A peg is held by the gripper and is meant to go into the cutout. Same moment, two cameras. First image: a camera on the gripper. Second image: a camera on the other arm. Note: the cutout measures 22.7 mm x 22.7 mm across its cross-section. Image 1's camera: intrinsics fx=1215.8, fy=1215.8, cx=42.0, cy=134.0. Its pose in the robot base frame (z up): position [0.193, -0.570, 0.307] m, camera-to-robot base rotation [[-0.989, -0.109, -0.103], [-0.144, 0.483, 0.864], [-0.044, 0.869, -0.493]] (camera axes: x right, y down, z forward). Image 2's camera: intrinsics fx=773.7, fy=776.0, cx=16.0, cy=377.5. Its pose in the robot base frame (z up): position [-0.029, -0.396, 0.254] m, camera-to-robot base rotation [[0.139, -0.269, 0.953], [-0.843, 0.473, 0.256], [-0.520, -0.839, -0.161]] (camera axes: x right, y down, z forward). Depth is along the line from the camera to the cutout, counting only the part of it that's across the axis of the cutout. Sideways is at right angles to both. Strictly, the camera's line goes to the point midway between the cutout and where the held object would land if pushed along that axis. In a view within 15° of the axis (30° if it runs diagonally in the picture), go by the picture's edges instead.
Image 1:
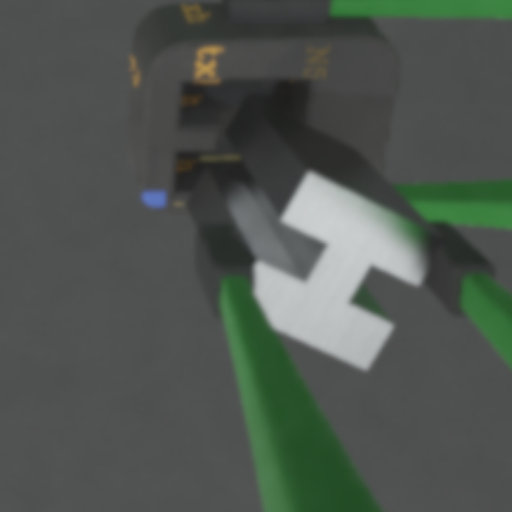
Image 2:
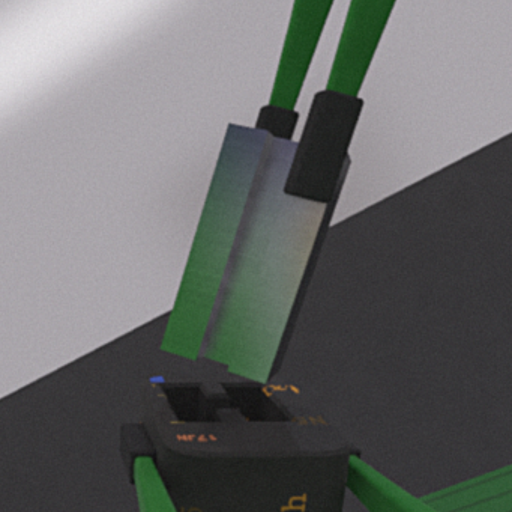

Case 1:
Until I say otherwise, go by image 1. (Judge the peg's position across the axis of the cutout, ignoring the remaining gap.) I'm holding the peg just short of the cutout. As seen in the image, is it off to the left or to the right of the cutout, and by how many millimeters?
To the right, 1.6 mm
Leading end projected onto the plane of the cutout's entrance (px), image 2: (218, 405)
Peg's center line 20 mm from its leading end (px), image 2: (252, 266)
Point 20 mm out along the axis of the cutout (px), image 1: (270, 200)
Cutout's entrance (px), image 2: (223, 400)
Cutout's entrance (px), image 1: (242, 139)
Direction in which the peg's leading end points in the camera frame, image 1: [-0.03, -0.26, 0.96]
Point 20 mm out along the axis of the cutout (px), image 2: (230, 310)
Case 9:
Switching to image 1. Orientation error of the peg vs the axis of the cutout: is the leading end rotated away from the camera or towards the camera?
Away
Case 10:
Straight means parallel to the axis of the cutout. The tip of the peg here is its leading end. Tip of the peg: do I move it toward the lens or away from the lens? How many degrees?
Toward the lens, 15°
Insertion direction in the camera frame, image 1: [-0.09, -0.49, 0.86]
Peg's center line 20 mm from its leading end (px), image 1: (297, 214)
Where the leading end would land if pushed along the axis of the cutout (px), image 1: (256, 146)
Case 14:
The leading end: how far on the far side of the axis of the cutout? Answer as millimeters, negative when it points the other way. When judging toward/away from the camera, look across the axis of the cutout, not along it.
+2.7
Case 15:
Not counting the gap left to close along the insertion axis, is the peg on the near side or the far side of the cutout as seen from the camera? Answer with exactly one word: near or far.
far
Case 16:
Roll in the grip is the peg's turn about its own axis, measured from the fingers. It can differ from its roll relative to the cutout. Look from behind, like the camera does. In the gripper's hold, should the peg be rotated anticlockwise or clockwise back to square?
It should be rotated anticlockwise by 26 degrees.
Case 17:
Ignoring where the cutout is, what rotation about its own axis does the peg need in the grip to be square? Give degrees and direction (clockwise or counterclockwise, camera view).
26° counterclockwise
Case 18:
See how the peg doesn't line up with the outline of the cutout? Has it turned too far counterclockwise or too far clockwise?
clockwise
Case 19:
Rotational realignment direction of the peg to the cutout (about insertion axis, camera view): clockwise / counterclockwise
counterclockwise
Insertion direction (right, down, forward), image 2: [0.01, 0.95, 0.32]
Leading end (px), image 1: (270, 176)
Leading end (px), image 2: (221, 359)
